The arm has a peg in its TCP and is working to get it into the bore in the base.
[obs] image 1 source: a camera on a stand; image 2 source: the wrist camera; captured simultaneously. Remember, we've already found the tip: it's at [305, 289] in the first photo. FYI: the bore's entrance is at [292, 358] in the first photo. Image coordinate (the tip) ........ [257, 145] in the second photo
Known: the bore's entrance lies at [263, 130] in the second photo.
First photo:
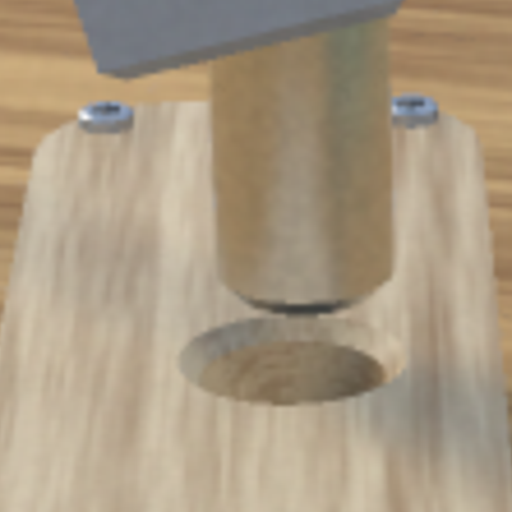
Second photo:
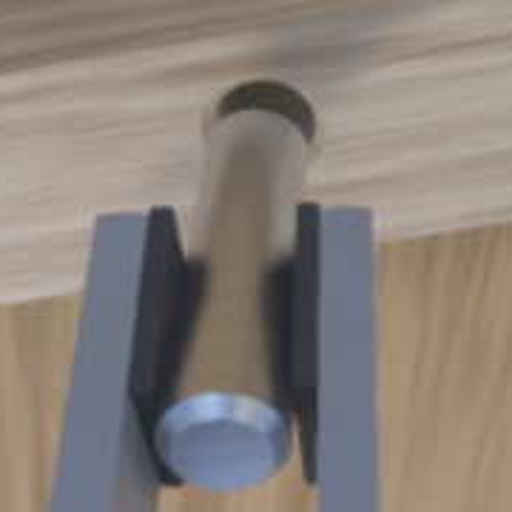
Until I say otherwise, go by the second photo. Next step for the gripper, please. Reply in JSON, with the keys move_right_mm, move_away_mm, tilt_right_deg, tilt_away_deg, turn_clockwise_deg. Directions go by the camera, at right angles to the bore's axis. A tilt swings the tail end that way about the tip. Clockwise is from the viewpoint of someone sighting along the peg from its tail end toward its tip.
{"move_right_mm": 0.6, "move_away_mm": 1.0, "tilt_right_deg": 0, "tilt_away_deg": 0, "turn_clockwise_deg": 0}

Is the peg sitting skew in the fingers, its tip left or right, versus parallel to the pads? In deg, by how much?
0°
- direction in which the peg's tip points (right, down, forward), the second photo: [-0.01, -0.54, 0.84]
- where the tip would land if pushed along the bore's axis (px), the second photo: [260, 123]
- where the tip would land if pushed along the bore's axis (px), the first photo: [307, 357]

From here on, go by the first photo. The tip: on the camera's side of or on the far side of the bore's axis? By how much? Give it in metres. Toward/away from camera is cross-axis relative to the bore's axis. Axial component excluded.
0.0002 m to the far side
